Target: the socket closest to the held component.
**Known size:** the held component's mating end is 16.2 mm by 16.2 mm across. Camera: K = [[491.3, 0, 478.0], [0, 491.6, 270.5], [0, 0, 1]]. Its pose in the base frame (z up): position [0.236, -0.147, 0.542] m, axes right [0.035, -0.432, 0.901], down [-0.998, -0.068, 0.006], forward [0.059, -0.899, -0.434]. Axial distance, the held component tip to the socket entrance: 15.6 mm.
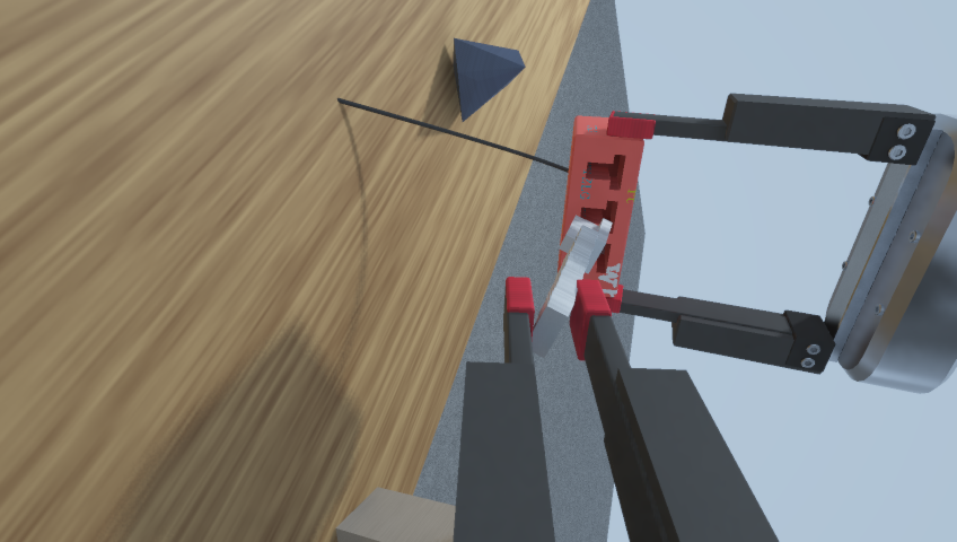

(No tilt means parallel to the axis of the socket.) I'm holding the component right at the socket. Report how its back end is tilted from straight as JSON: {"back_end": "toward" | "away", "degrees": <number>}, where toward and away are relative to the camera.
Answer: {"back_end": "toward", "degrees": 2.0}

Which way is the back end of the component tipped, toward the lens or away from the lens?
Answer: Toward the lens

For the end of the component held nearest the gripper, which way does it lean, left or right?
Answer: left

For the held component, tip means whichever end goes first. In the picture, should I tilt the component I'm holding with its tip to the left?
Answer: Yes

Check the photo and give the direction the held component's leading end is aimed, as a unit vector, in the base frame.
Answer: [0.49, -0.87, -0.06]

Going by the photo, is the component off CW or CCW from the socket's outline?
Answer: It's off 18.7° CW.

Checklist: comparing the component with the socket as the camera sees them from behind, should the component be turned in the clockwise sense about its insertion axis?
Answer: No

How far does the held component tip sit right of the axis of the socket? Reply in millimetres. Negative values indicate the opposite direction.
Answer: -4.8

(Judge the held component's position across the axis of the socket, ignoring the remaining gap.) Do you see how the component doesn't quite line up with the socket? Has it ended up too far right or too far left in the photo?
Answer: It's ended up too far left.

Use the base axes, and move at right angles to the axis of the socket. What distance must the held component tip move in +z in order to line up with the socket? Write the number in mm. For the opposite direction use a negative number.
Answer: 4.7

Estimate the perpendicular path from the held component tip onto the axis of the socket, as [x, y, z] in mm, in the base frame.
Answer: [0.3, -1.1, 4.7]
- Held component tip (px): (588, 228)
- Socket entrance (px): (597, 216)
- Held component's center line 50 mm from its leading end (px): (569, 275)
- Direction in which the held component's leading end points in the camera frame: [0.34, -0.43, 0.84]
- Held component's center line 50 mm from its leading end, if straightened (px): (590, 278)
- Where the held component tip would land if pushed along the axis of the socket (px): (587, 216)
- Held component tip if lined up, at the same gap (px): (599, 228)
